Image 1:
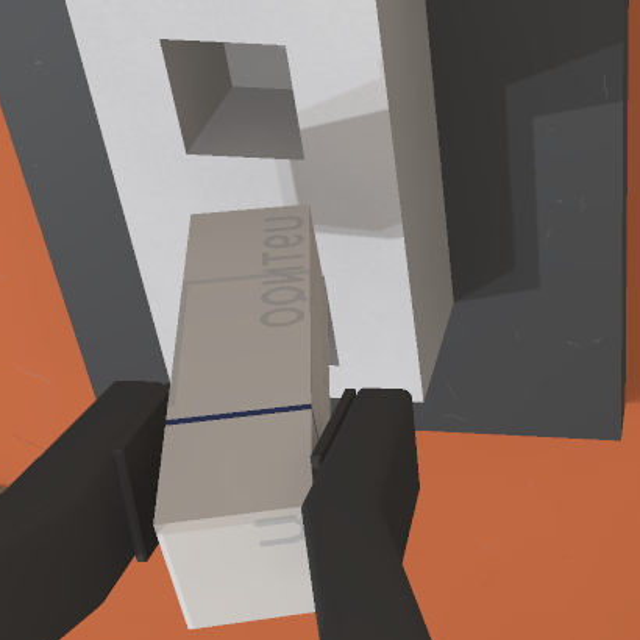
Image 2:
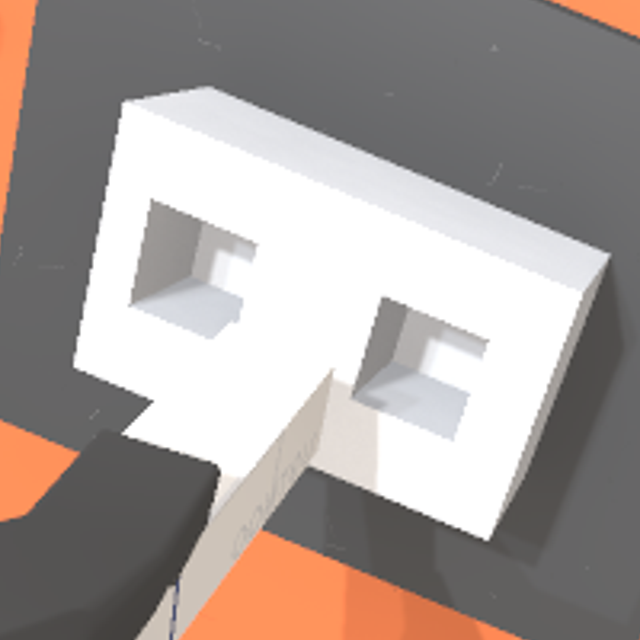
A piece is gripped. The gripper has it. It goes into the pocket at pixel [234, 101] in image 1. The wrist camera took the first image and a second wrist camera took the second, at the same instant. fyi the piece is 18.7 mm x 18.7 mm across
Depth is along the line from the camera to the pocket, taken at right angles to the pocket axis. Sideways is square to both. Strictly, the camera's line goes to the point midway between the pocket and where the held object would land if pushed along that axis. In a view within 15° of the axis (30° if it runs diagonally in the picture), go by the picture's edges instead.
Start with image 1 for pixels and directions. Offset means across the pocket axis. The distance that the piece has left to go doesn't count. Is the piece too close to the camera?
No.
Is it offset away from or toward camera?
Away
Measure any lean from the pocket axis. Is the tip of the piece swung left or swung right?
It's swung left.
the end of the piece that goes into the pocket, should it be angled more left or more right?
right
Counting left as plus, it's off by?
-15.9 mm
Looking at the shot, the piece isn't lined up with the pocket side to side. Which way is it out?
Right
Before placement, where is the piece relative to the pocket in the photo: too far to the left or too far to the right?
It's too far to the right.
